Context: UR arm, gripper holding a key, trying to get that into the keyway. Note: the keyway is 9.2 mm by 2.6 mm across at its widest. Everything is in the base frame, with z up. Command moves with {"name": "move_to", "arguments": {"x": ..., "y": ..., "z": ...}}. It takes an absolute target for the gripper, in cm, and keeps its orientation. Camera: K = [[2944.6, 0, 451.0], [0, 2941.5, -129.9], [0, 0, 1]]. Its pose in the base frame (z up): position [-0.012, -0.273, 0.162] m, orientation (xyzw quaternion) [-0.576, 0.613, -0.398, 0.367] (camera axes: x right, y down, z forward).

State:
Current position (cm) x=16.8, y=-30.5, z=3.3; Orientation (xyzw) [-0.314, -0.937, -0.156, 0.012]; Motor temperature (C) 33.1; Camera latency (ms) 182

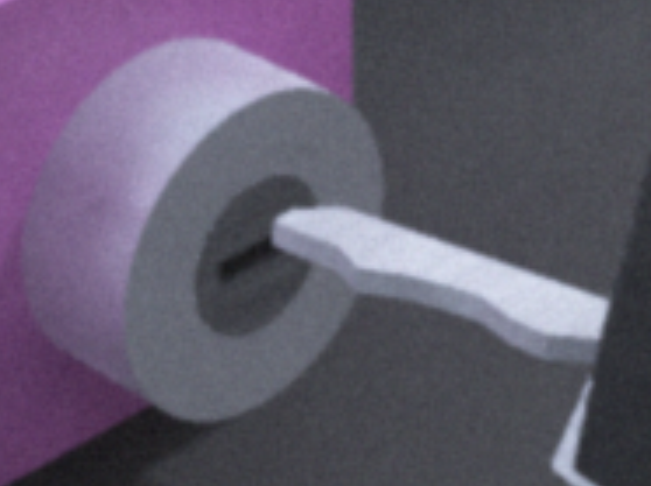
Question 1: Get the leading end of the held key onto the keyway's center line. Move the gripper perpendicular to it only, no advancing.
{"name": "move_to", "arguments": {"x": 17.2, "y": -30.9, "z": 2.4}}
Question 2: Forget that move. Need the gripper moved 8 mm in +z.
{"name": "move_to", "arguments": {"x": 16.8, "y": -30.5, "z": 4.1}}
